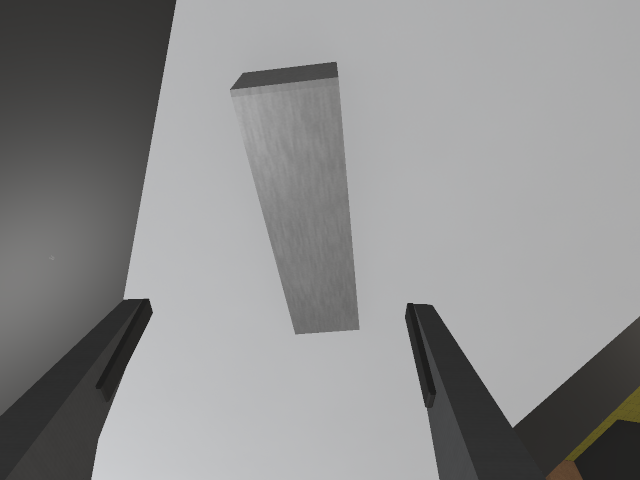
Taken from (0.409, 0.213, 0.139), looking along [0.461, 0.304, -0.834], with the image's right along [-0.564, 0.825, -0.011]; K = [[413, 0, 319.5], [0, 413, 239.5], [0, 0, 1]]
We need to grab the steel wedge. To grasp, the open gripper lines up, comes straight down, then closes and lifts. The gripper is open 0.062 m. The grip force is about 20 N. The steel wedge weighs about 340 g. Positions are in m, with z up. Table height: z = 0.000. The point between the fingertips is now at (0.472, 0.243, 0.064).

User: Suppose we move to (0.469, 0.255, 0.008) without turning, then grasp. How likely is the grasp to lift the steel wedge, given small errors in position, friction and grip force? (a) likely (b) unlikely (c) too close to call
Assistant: a

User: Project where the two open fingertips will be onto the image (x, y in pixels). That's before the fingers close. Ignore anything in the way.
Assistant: (239, 207) and (410, 210)

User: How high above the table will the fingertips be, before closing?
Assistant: 0.008 m

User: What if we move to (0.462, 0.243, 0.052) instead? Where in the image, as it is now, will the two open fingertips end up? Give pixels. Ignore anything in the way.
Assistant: (183, 248) and (423, 252)

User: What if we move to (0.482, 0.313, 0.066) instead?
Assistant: (354, 427) and (560, 431)
